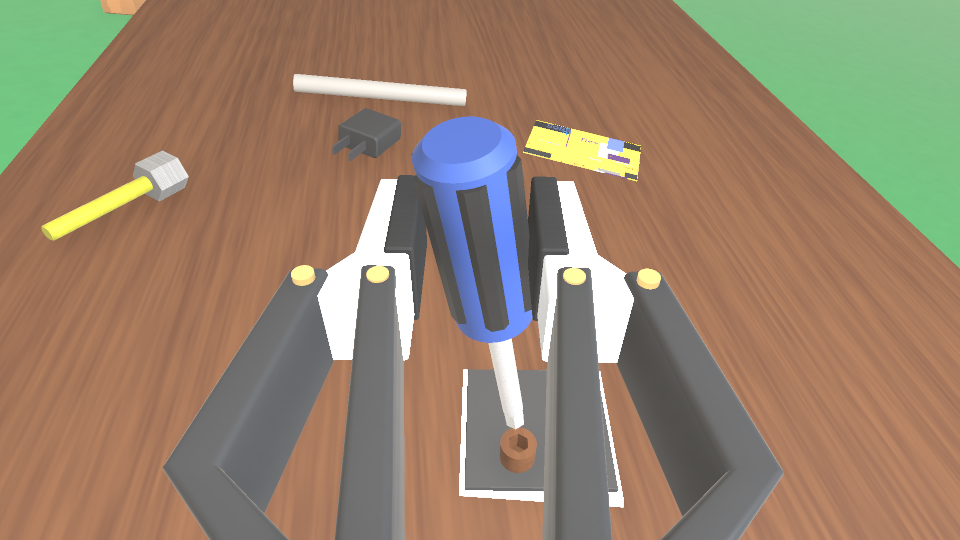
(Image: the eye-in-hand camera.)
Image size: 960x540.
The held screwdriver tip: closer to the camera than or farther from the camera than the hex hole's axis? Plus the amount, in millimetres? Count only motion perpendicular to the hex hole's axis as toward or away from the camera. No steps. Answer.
farther, 3.4 mm

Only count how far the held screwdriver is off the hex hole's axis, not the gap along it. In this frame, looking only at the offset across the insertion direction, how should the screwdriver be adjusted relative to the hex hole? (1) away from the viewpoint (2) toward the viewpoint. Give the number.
2

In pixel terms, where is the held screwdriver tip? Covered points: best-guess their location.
[515, 421]

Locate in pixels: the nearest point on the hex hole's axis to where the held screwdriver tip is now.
[520, 429]

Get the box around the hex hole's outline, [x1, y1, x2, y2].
[509, 434, 528, 452]

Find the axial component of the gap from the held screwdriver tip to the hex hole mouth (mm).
9.9 mm

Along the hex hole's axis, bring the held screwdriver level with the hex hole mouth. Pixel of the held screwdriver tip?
[514, 434]

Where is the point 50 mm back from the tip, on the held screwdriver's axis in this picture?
[501, 346]

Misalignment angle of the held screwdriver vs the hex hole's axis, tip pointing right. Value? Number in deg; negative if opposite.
+8

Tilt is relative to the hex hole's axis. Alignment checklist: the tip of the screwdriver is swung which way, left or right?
right

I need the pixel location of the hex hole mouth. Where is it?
[518, 443]

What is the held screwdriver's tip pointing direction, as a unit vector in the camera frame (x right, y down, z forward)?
[0.14, 0.68, 0.72]
